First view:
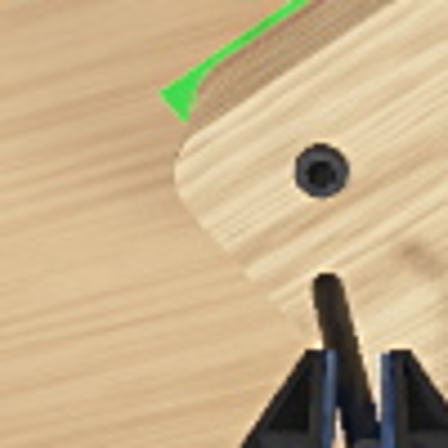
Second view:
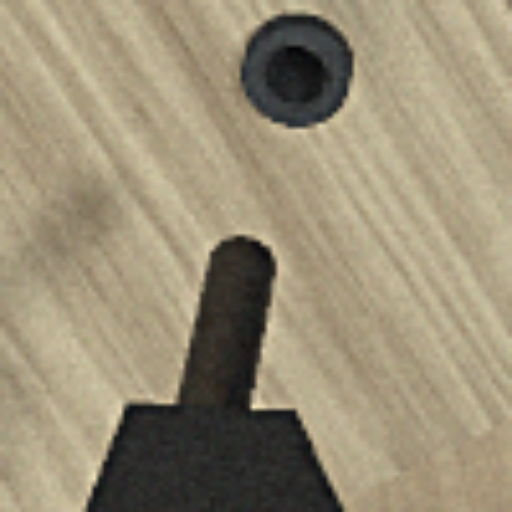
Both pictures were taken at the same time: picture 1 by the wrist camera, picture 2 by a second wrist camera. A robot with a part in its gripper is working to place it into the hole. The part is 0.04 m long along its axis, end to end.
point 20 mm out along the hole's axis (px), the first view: [318, 234]
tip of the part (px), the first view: [326, 286]
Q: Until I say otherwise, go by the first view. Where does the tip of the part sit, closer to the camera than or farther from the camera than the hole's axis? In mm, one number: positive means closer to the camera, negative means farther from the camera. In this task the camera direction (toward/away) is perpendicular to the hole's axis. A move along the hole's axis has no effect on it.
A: -0.5
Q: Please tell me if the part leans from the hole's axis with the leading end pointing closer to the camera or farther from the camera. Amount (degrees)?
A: farther, 0.7°
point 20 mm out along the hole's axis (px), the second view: [272, 167]
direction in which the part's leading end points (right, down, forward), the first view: [-0.16, -0.39, 0.91]
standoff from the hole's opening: 34.6 mm
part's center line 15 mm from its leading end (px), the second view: [217, 386]
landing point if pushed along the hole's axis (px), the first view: [330, 179]
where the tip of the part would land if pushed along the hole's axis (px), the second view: [287, 95]
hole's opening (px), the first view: [321, 176]
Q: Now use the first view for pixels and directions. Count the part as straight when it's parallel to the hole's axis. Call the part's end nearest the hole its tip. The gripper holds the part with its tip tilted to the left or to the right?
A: The tip is tilted to the left.
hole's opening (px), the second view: [295, 77]
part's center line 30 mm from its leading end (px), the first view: [355, 405]
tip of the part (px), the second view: [242, 264]
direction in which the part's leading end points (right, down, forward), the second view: [0.14, -0.41, 0.90]
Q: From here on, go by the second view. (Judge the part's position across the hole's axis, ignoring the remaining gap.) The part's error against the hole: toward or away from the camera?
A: Away
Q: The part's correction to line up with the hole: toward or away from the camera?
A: Toward
